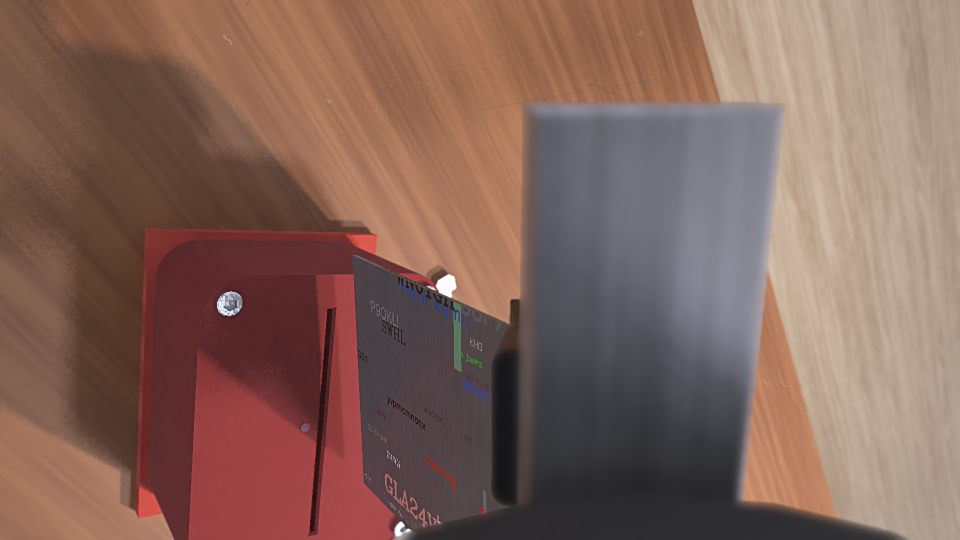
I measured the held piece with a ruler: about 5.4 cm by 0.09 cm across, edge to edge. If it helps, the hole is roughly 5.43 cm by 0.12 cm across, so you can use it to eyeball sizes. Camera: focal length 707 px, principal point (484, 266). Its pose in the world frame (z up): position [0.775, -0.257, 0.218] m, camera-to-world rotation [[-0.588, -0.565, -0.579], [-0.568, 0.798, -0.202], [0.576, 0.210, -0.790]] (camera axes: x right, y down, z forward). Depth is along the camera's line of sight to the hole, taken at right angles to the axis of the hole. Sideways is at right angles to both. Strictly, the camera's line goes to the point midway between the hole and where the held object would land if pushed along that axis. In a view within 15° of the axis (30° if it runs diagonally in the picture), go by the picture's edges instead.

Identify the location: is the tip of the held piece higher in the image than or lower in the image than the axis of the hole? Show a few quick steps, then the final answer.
Tip at (359, 373), hole at (321, 424)
Gap along the axis ≈ 7.2 mm
Pushed straight in, it lands at (346, 363)
Its miss has a component of 62.3 px up in the image
Scale that way ≈ 4.54 px/mm
Offset = 62.3 / 4.54 = 13.7 mm
Answer: Higher

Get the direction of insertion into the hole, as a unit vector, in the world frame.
[0.00, 0.00, -1.00]

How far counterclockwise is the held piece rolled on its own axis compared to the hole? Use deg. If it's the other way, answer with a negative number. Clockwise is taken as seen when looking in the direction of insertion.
8

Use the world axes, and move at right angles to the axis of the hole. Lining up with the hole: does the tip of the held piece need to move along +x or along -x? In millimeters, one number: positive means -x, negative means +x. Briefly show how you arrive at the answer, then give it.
Move down in the image ≈ 13.7 mm, along [0.11, 0.99, 0.00]
Move farther from the camera ≈ 6.0 mm, along [-0.99, 0.11, 0.00]
x: 13.7 × 0.11 + 6.0 × -0.99 = -4.4 mm
Answer: 4.4

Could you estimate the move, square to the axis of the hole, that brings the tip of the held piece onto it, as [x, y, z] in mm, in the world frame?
[-4.4, 14.3, 0.0]

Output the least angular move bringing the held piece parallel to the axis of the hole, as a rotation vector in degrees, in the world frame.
[0, 0, 0]

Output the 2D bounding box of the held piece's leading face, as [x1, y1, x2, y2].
[352, 260, 366, 477]

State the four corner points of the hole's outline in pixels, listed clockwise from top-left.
(328, 314), (333, 313), (315, 528), (310, 529)

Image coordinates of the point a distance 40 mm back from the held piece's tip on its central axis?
(459, 448)

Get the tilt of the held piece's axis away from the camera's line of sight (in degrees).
33 degrees

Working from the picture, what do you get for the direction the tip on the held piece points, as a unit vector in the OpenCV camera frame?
[-0.58, -0.21, 0.79]

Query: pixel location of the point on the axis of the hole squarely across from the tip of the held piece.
(334, 437)

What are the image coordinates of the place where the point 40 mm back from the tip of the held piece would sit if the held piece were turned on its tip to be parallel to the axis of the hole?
(459, 448)

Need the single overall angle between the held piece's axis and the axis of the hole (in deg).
0 degrees
